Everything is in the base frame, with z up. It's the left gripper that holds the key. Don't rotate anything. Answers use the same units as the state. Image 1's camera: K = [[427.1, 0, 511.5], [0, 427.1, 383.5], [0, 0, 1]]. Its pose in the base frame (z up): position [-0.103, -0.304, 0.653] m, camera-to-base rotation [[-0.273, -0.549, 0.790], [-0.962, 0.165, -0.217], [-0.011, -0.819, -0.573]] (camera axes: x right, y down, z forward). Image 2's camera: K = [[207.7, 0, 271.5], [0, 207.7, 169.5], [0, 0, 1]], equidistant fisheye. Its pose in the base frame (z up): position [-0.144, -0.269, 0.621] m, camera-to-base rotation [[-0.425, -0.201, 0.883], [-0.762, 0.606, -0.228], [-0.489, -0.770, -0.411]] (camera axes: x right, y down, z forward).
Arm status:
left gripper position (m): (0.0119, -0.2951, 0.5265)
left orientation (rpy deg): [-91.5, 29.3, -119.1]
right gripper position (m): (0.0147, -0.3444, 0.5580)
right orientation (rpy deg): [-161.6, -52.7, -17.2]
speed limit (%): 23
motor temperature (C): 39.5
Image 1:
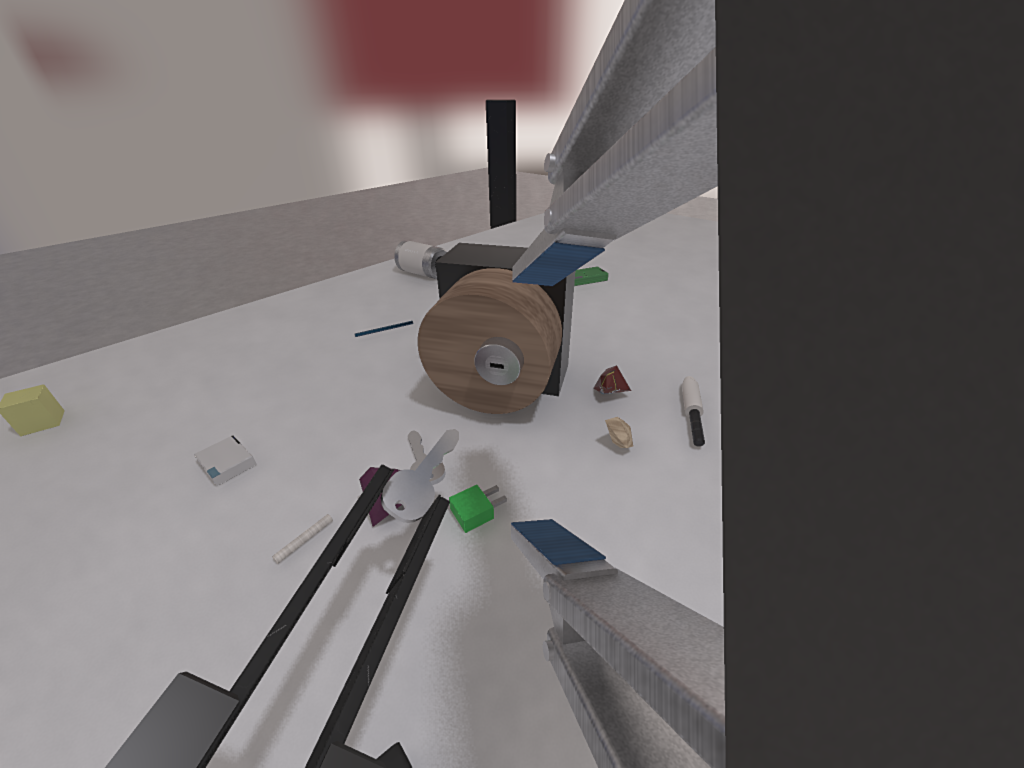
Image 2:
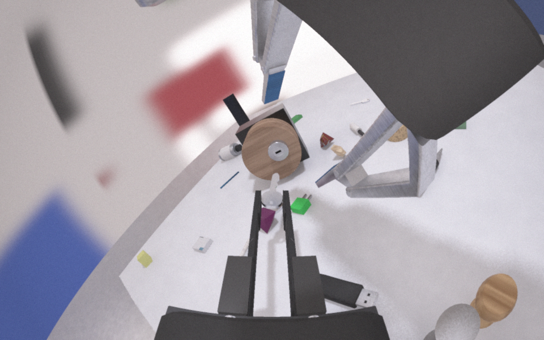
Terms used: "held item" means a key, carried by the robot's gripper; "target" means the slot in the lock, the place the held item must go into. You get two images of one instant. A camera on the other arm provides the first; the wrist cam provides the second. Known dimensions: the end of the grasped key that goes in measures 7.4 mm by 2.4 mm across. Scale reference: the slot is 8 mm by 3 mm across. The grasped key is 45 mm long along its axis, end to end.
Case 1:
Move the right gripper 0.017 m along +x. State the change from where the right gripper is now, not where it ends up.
(0.0170, 0.0000, 0.0000)
